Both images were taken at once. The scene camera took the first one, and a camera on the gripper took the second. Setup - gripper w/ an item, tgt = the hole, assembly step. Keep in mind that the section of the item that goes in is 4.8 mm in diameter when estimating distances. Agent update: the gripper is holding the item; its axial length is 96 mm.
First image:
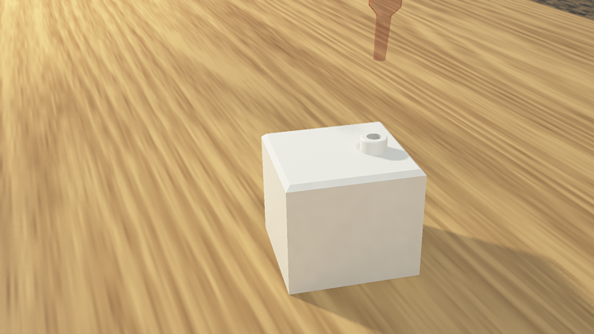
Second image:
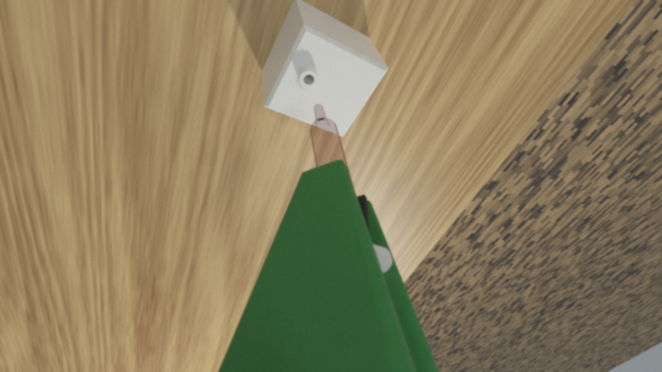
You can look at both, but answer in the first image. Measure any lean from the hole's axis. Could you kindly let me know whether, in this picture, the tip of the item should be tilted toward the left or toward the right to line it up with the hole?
The tip should be tilted toward the right.
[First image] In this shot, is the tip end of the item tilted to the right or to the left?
It's tilted to the left.
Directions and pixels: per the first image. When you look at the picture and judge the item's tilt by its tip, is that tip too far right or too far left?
The tip is too far left.
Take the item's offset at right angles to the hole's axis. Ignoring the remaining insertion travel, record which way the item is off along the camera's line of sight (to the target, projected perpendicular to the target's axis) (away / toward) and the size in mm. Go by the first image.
Toward, 2 mm
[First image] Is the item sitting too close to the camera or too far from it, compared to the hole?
Too close
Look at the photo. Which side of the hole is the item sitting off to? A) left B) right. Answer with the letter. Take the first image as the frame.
B
